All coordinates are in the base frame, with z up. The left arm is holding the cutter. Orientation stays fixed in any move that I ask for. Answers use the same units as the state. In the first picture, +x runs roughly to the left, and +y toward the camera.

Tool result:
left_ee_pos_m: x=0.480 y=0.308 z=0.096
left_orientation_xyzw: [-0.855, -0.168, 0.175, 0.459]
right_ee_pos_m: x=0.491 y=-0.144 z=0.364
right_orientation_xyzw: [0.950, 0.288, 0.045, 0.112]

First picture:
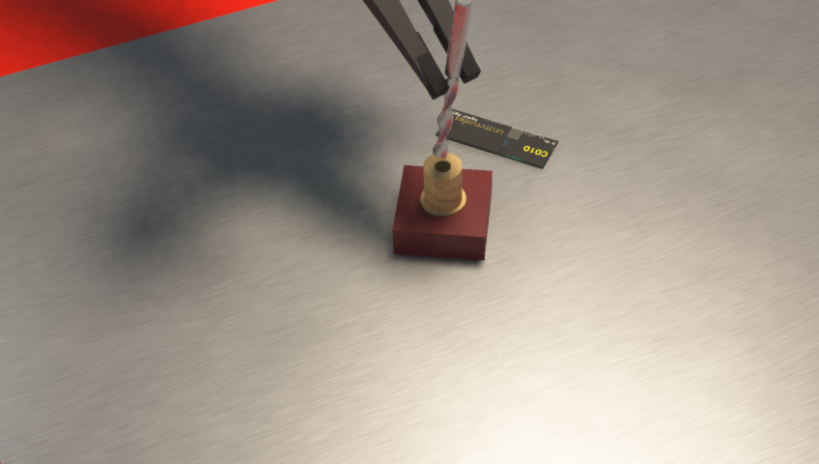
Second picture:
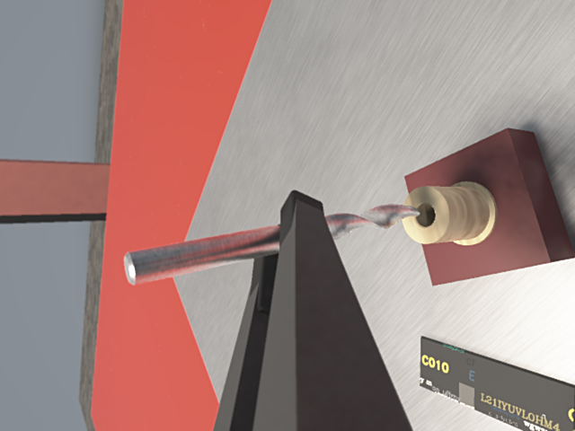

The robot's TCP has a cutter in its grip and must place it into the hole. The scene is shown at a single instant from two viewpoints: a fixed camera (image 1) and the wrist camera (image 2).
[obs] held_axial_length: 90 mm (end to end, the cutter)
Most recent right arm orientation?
[0.950, 0.288, 0.045, 0.112]
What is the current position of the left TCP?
x=0.480 y=0.308 z=0.096
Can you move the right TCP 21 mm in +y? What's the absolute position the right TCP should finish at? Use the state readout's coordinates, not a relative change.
x=0.491 y=-0.123 z=0.364
